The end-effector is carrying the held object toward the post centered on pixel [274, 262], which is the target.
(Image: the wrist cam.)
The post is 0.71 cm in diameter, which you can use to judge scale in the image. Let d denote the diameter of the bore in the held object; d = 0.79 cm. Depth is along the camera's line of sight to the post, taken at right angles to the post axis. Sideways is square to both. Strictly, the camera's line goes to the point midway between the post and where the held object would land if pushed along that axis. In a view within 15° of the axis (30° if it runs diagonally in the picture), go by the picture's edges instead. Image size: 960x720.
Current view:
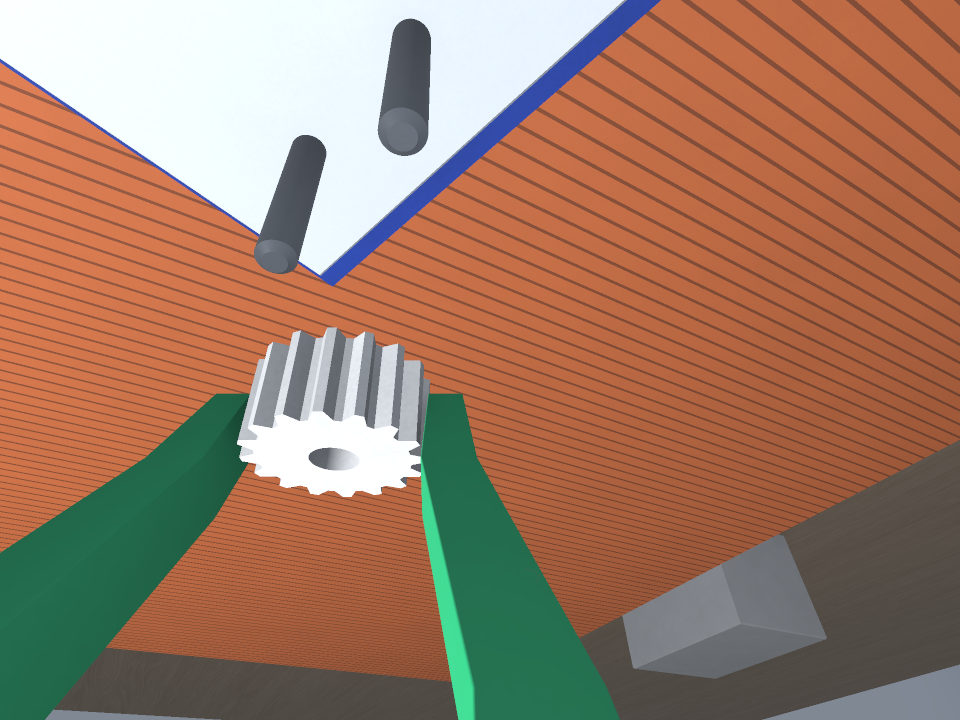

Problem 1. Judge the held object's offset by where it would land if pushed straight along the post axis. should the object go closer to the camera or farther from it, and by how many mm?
closer to the camera, 12.0 mm
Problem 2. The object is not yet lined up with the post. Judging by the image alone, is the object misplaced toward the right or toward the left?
Toward the right
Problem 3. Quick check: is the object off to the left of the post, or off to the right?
It's off to the right.
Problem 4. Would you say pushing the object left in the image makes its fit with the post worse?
No
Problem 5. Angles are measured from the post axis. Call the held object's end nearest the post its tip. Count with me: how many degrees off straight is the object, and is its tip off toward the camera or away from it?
6.4 degrees, toward the camera.
